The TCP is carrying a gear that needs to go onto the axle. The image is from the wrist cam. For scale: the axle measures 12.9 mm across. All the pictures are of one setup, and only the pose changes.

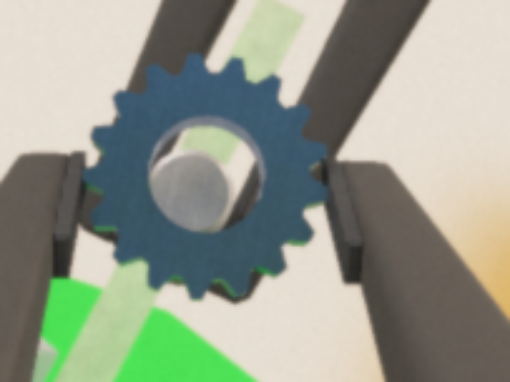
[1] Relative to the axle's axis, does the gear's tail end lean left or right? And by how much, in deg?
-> 0.0°

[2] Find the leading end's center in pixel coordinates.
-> [204, 181]

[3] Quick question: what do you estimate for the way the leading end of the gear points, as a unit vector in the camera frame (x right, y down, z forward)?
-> [-0.06, 0.23, 0.97]

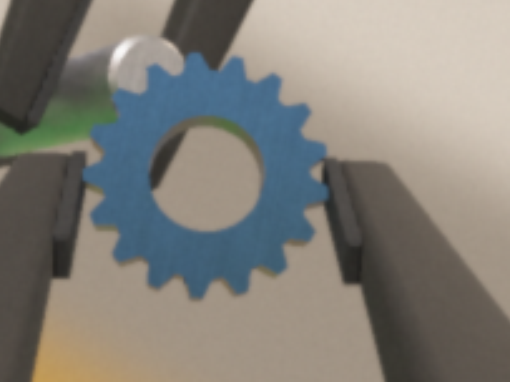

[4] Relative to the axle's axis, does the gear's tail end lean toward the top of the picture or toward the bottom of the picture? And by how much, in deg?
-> 9.5° up

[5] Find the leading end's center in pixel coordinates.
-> [204, 181]

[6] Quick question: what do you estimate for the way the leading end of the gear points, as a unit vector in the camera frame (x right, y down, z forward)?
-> [-0.06, 0.25, 0.97]
